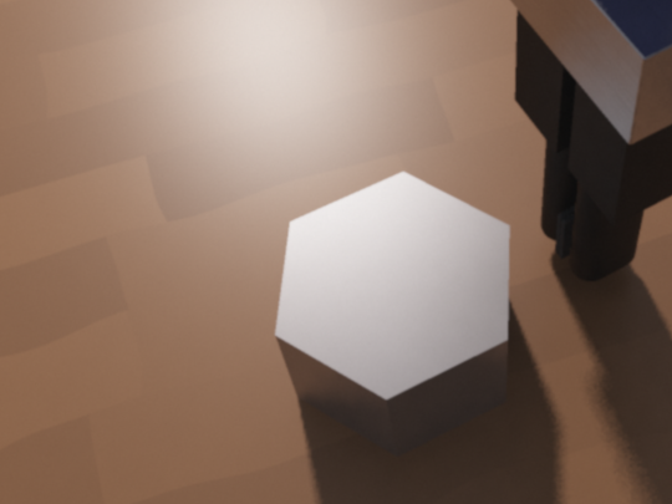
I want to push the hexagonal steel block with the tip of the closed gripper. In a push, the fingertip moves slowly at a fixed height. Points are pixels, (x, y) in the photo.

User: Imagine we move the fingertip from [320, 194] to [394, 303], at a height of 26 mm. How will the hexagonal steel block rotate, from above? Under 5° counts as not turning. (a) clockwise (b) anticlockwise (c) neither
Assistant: c
